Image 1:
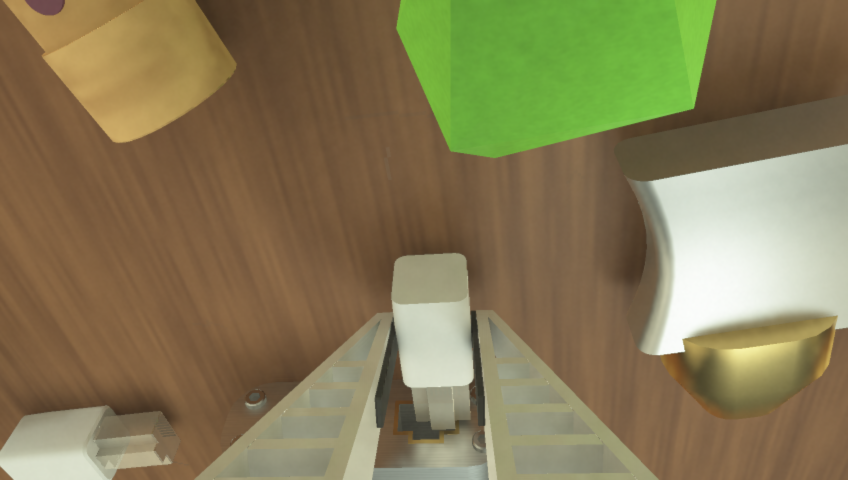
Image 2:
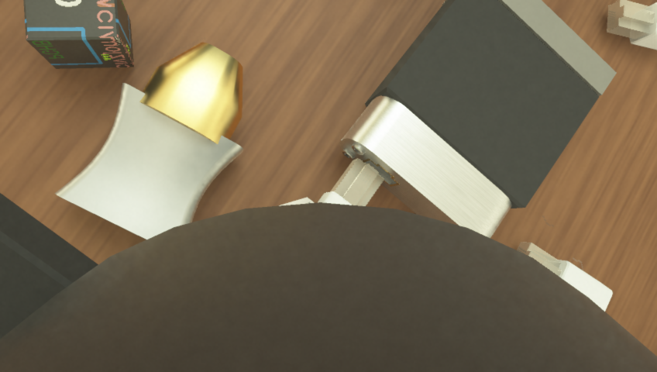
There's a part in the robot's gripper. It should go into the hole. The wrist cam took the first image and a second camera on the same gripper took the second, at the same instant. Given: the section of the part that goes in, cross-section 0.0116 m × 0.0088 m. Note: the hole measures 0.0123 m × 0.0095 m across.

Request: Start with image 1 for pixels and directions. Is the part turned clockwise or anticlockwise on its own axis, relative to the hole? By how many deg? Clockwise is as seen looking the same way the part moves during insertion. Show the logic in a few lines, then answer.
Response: Across its tip, its midline runs from (416, 409) to (470, 407)
Matched to the hole, that would run from (416, 409) to (470, 407)
So it's rolled about 0°
=> 0°
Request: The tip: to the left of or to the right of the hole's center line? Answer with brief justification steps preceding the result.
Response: Tip at (443, 408), hole at (426, 417)
Gap along the axis ≈ 1.2 mm
Pushed straight in, it lands at (443, 412)
Its miss has a component of 17.5 px to the right
Scale that way ≈ 4.58 px/mm
Offset = 17.5 / 4.58 = 3.8 mm
=> Right
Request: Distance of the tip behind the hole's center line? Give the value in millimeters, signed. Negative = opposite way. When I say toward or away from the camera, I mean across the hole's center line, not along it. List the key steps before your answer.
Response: Image 1: tip at (443, 408), hole at (426, 417)
Image 2: tip at (368, 168), hole at (380, 172)
Let g be the gap along the axis, d the offset away from image 1's camera, and s the offset to the right in image 1
s ≈ 3.8 mm
In image 1 it looks 1.4 mm out along the axis: 0.62 g + 0.79 d - 0.02 s = 1.4
In image 2 it looks 1.3 mm out along the axis: 0.96 g + 0.27 d - 0.04 s = 1.3
Solving: g = 1.3 mm, d = 0.9 mm
=> 0.9
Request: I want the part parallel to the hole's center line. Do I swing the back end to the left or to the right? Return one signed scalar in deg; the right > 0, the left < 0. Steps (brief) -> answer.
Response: Tip at (443, 408)
30 mm back along its center line: (432, 307)
If it were straight, that would be at (437, 306)
The difference has a component of 4.8 px to the left
At about 5.28 px/mm, that's 4.8 / 5.28 = 0.9 mm
Its back end leans asin(0.9 / 30) = 2° that way, so its tip points to the right
=> 2
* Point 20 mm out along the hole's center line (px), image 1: (421, 353)
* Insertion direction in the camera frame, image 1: [0.05, 0.80, 0.59]
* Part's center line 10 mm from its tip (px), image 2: (352, 191)
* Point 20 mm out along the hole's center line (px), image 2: (345, 218)
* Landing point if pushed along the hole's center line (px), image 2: (370, 166)
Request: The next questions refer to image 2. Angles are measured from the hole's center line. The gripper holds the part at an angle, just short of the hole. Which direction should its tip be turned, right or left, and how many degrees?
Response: Right, 2 degrees
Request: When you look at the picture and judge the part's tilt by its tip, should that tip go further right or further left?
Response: The tip should go further right.
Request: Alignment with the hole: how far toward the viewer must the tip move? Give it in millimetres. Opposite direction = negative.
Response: 0.4
